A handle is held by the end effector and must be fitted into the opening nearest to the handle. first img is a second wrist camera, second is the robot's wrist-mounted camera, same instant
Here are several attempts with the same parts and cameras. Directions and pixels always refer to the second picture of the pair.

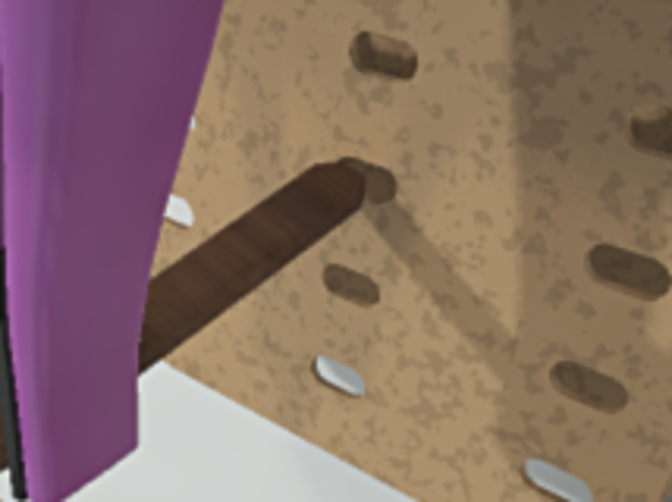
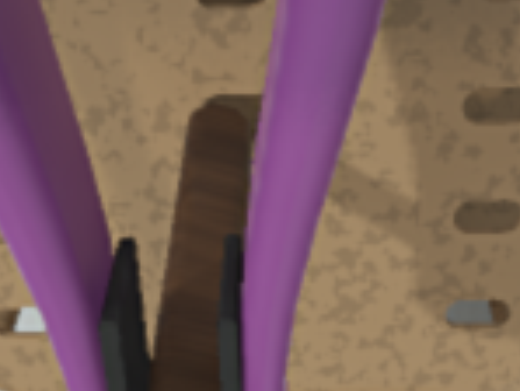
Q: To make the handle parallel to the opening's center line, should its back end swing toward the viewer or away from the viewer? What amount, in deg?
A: Toward, 7 degrees
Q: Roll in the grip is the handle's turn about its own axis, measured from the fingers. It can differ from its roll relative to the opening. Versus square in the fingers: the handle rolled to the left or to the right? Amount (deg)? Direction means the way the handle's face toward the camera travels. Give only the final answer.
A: Right, 18 degrees
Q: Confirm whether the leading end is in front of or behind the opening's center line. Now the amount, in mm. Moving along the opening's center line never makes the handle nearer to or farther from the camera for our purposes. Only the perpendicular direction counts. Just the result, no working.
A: Behind, 0.3 mm
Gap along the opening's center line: 0.4 mm

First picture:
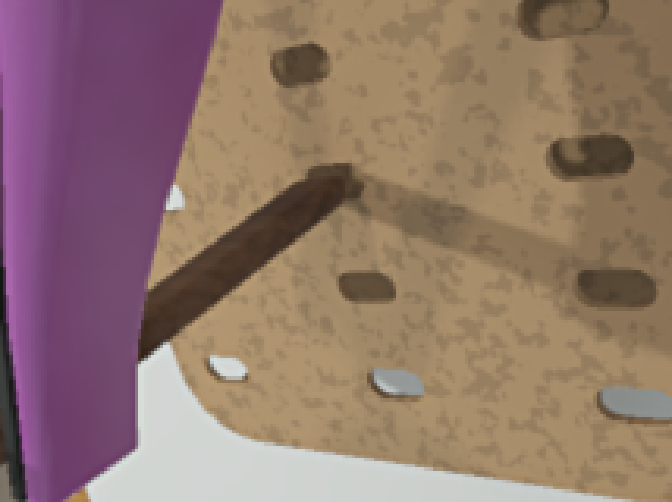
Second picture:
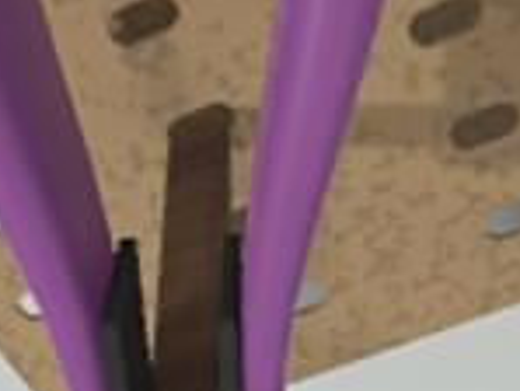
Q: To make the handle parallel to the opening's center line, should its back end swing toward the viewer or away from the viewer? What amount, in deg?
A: 0 degrees
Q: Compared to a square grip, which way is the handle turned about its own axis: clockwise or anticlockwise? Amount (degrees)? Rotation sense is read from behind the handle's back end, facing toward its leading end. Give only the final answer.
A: Anticlockwise, 23 degrees
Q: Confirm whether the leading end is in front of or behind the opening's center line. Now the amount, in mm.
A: Behind, 0.2 mm
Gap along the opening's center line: 0.6 mm
